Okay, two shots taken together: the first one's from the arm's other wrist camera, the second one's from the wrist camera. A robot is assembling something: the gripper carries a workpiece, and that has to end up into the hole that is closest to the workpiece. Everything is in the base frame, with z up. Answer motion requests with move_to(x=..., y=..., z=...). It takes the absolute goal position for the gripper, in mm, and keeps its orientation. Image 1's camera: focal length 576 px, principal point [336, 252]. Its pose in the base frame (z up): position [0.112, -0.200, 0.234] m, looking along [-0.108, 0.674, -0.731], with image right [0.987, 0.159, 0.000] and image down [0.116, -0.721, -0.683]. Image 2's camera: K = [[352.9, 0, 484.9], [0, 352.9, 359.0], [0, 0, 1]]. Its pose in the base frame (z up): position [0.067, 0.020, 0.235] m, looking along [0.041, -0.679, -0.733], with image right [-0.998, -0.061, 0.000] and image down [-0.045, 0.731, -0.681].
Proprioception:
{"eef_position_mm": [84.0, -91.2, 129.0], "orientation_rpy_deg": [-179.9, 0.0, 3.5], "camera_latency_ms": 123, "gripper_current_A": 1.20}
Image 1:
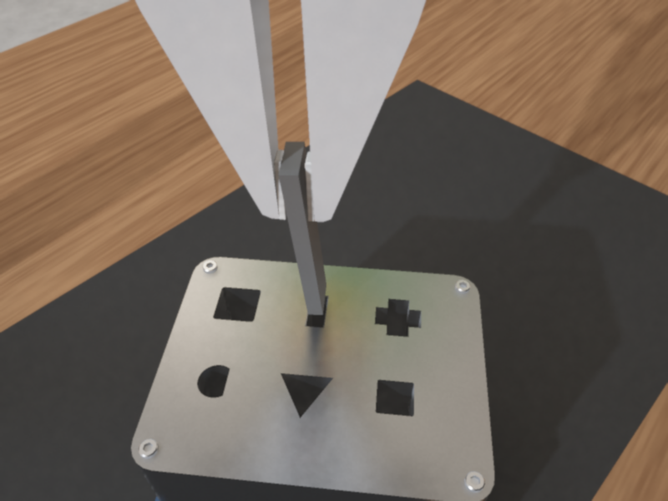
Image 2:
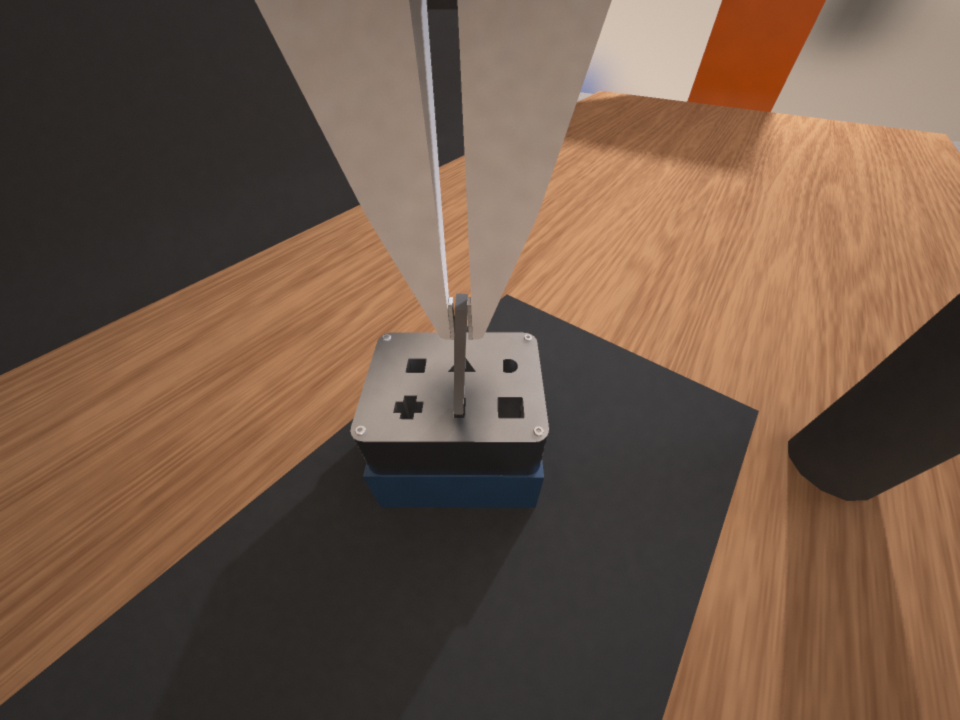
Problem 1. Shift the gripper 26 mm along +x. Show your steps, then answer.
Now at [84.0, -91.2, 129.0]
Move by [26.0, 0.0, 0.0]
x: 84.0 + 26.0 = 110.0
y: -91.2 + 0.0 = -91.2
z: 129.0 + 0.0 = 129.0
So: move_to(x=110.0, y=-91.2, z=129.0)
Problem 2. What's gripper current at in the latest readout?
1.20 A
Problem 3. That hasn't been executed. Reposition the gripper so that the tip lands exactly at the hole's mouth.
move_to(x=84.0, y=-92.8, z=125.0)
